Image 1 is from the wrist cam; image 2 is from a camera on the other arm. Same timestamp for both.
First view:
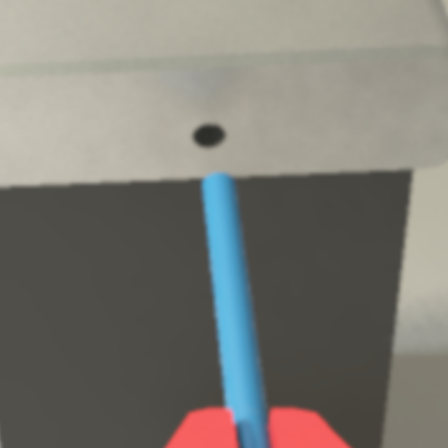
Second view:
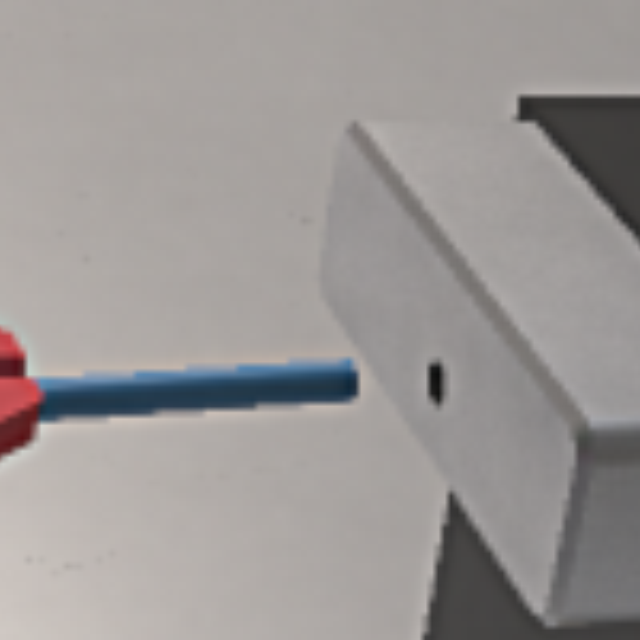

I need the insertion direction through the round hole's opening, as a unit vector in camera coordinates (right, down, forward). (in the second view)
[0.94, -0.03, 0.33]
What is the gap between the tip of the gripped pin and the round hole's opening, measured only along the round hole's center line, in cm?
0.98 cm
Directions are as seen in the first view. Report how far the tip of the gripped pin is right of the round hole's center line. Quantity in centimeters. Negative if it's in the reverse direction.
0.05
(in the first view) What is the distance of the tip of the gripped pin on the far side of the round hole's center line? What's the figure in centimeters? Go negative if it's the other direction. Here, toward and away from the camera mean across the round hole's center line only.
-0.08
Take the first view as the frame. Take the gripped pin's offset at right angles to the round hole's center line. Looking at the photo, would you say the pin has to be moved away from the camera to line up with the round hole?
Yes
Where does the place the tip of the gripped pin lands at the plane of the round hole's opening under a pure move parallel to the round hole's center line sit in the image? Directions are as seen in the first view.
(211, 131)
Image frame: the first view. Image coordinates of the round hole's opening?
(209, 135)
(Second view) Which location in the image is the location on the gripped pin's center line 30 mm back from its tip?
(72, 398)
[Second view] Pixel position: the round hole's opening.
(436, 383)
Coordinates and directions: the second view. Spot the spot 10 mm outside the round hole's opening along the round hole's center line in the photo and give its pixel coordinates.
(347, 385)
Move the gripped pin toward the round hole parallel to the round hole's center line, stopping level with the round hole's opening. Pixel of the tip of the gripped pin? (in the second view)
(439, 377)
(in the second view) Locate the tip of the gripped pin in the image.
(351, 380)
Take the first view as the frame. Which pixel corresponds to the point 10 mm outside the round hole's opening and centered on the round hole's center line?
(216, 189)
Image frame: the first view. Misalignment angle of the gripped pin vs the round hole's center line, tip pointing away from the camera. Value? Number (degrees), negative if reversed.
-2
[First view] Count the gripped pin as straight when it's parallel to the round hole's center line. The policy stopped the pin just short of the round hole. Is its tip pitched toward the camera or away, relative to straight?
Its tip is pitched toward the camera.
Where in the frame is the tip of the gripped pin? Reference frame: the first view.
(219, 183)
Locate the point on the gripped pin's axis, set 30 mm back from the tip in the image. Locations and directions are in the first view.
(244, 391)
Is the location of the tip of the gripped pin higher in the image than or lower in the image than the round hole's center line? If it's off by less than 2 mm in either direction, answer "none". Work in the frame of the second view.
none
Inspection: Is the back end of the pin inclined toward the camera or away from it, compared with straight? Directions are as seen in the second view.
The back end is inclined 2° away from the camera.
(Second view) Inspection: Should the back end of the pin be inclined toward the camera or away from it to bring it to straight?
The back end should be inclined 2° toward the camera.
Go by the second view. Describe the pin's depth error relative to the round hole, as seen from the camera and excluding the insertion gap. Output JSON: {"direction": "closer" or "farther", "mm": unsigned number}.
{"direction": "closer", "mm": 0.7}
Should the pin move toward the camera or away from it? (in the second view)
away
